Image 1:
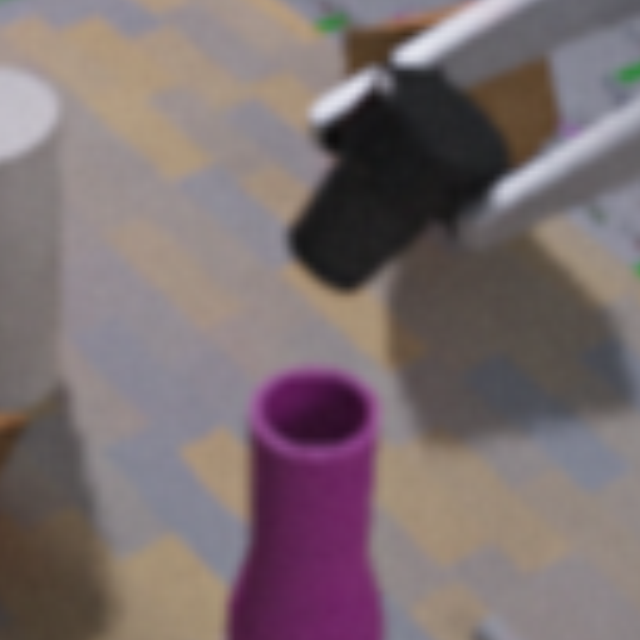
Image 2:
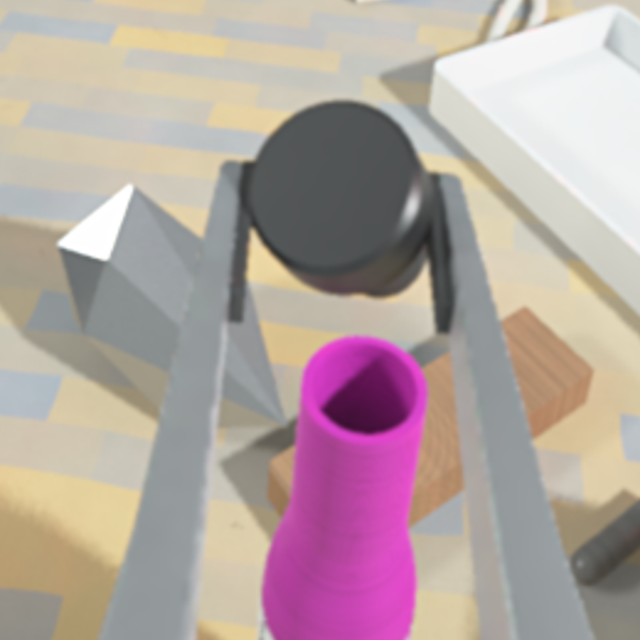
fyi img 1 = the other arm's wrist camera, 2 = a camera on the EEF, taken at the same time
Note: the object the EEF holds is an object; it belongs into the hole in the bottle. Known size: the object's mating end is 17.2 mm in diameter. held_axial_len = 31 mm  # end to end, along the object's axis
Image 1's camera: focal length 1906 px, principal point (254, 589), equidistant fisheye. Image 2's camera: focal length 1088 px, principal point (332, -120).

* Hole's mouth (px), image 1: (315, 410)
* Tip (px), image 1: (323, 260)
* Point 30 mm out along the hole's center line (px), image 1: (321, 265)
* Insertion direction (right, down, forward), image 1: [-0.01, 0.65, 0.76]
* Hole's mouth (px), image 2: (364, 387)
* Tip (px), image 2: (381, 250)
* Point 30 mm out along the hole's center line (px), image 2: (381, 253)
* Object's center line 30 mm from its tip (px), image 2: (332, 183)
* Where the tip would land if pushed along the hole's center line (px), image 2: (364, 388)
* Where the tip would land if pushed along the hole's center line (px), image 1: (316, 409)
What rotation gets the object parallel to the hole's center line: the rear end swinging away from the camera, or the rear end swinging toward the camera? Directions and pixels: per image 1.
Toward
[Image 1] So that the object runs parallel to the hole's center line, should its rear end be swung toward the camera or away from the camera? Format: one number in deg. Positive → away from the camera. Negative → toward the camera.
-7
